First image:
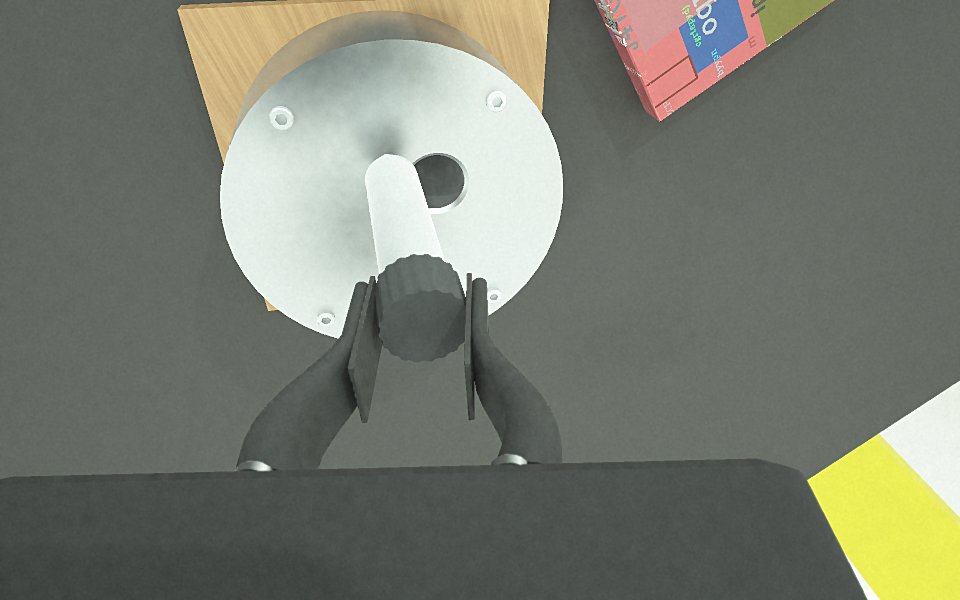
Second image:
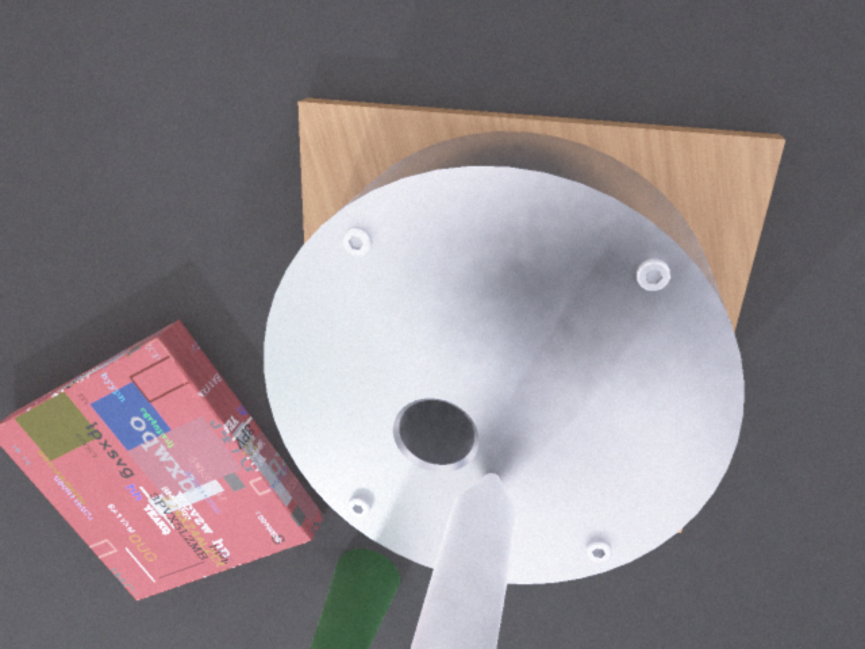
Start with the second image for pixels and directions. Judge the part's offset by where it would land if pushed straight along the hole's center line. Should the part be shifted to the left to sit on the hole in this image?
Yes

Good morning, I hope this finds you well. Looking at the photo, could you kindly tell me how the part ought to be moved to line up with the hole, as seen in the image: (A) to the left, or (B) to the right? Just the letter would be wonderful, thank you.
A

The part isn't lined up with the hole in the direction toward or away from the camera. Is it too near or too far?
Too far

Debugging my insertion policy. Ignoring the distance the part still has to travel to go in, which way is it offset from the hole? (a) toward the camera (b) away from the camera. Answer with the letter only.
b
